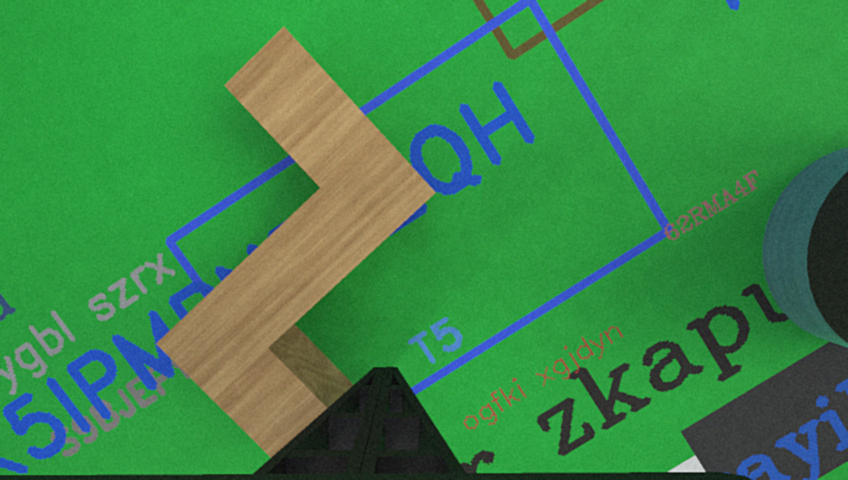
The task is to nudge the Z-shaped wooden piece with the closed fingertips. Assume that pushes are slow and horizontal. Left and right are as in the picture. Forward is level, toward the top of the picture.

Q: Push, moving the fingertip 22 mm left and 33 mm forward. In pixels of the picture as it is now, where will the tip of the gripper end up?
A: [301, 255]

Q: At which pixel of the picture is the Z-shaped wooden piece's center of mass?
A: [305, 262]

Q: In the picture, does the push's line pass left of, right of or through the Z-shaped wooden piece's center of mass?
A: Through it

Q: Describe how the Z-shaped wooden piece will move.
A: It slides along with almost no turn.

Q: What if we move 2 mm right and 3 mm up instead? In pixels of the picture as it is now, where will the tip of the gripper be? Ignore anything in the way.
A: [391, 381]

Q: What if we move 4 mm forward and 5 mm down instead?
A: [387, 355]

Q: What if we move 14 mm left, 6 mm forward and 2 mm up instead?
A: [330, 357]
